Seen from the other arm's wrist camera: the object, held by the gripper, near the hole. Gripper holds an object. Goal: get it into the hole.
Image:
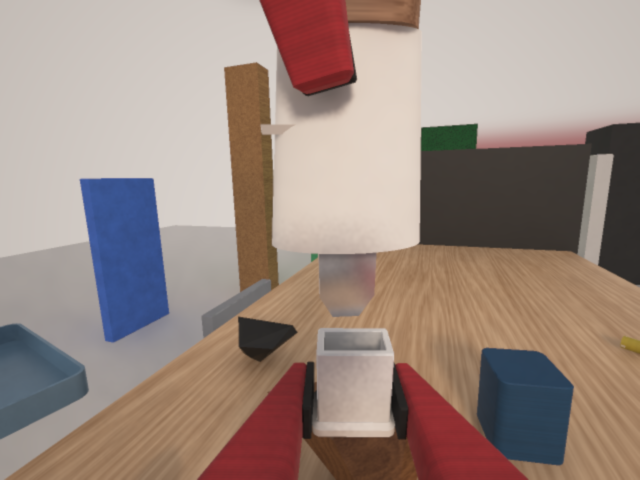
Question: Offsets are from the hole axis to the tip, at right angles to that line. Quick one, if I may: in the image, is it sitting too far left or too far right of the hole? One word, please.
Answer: left
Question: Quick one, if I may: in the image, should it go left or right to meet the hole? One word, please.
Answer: right
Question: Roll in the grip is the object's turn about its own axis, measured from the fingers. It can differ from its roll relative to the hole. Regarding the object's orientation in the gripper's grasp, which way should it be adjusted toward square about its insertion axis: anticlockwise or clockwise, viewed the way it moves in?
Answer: Clockwise
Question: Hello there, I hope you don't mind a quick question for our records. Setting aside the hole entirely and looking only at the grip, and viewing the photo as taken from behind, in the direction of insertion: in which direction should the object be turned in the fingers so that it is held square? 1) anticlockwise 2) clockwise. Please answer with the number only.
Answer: 2
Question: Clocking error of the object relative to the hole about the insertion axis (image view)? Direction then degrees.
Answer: CCW 4 deg
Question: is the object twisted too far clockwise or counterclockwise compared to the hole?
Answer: counterclockwise
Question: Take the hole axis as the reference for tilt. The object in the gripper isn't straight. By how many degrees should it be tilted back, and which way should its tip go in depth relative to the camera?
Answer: 3°, tip toward the camera
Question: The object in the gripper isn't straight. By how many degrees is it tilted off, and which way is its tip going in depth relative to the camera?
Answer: 3°, tip away from the camera
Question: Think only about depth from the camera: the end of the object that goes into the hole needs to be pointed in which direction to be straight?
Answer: Toward the camera
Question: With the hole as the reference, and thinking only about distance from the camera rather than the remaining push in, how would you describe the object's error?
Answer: Further from the camera than the target
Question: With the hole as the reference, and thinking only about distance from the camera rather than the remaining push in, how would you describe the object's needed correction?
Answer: Closer to the camera
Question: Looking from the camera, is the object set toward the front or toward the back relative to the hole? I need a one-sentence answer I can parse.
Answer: It is set toward the back.
